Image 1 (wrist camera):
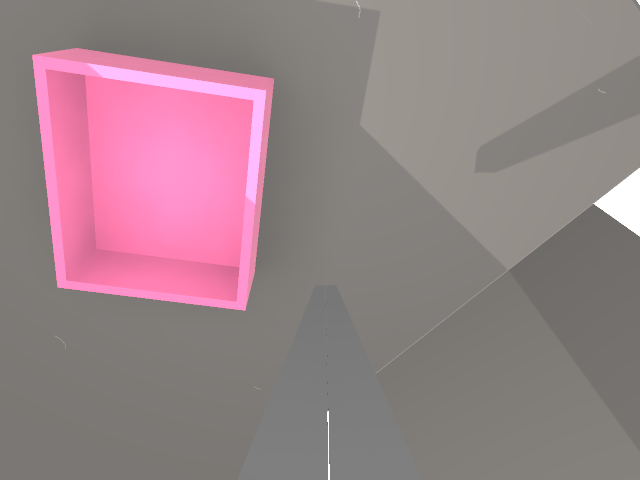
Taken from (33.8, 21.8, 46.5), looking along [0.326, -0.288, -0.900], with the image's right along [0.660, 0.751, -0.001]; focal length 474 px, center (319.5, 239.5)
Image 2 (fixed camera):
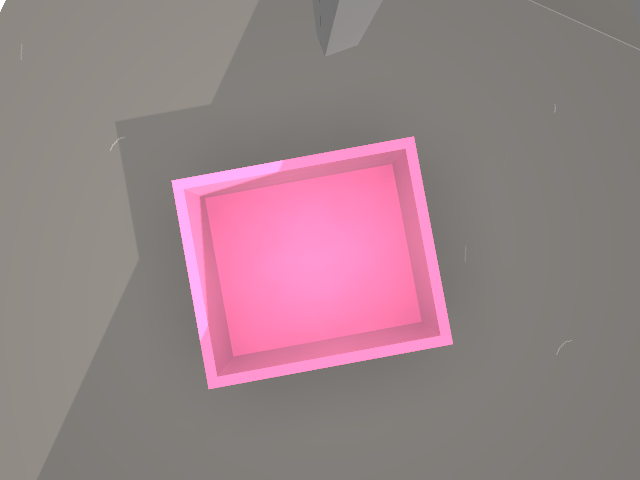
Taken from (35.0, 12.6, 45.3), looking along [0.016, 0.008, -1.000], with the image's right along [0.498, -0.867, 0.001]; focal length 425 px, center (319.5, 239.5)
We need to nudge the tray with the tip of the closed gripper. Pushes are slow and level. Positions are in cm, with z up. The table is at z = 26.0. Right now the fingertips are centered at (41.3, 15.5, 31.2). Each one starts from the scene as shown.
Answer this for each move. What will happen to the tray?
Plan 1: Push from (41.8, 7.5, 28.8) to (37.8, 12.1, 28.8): It slides, and turns counterclockwise by about 15° (seen from above).
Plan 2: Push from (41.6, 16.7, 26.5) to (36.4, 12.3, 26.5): It slides, and turns clockwise by about 15° (seen from above).
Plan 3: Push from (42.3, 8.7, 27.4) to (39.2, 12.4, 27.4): It slides, and turns counterclockwise by about 10° (seen from above).
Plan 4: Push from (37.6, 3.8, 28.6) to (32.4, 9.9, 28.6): It slides, and turns clockwise by about 25° (seen from above).
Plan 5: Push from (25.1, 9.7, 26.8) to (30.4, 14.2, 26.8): It slides, and turns clockwise by about 20° (seen from above).
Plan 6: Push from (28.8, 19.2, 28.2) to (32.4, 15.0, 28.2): It slides along with almost no turn.
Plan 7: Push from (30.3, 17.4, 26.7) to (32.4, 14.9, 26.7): It slides along with almost no turn.
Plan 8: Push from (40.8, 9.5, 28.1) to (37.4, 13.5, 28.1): It slides, and turns counterclockwise by about 20° (seen from above).
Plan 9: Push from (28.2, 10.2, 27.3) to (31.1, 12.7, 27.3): It slides, and turns clockwise by about 10° (seen from above).
